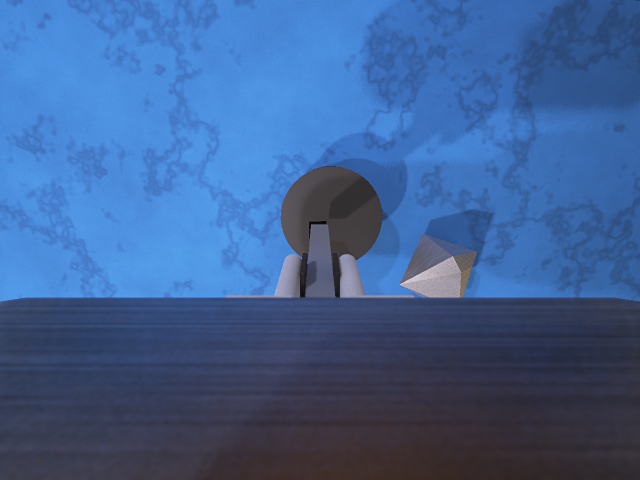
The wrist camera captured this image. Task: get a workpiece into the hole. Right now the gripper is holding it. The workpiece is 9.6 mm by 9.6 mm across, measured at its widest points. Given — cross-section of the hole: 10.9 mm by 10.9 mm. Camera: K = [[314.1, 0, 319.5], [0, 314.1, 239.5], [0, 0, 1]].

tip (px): (319, 232)
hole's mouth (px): (317, 229)
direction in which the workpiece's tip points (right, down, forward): [0.00, -0.32, 0.95]
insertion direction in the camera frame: [0.01, -0.24, 0.97]
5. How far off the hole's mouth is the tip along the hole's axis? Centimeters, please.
Unclear when looking along the axis: roughly 0.60 to 2.70 cm. A side view would help.
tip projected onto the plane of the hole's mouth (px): (320, 226)
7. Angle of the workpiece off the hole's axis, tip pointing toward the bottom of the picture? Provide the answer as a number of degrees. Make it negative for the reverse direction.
-5.1
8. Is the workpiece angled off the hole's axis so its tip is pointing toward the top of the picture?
yes
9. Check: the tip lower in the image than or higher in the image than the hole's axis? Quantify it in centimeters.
higher, 0.20 cm
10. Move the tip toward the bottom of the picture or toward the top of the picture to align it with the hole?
down
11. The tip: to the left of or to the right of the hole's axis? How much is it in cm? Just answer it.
right, 0.14 cm
